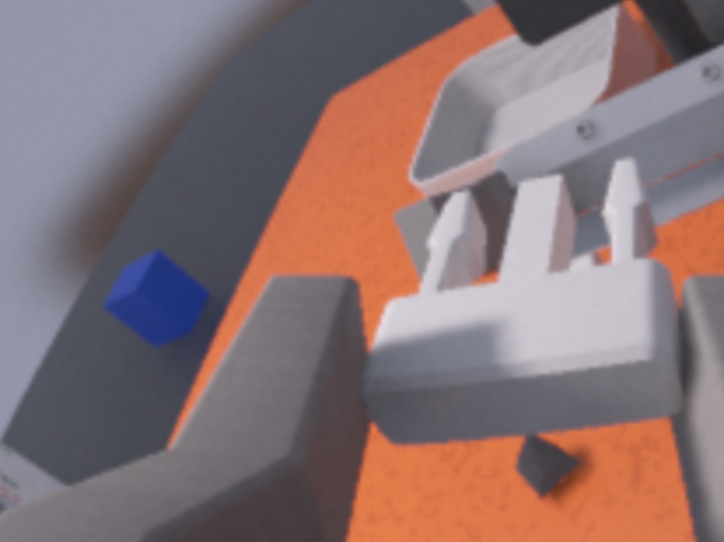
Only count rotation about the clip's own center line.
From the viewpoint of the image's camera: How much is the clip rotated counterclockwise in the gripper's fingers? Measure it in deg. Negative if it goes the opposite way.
17
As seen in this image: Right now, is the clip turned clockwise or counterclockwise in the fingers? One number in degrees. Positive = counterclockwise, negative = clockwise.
17
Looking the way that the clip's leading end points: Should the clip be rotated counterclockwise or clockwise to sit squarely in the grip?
clockwise
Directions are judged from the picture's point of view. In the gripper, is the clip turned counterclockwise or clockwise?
counterclockwise
